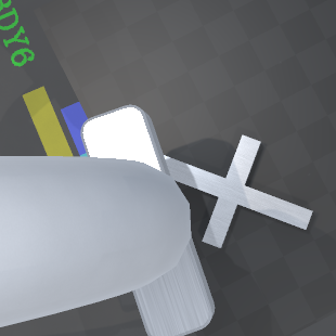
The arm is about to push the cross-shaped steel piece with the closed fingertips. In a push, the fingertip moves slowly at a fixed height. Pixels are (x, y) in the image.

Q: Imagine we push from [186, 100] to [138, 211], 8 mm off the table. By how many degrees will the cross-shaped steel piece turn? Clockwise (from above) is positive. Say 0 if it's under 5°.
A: -35
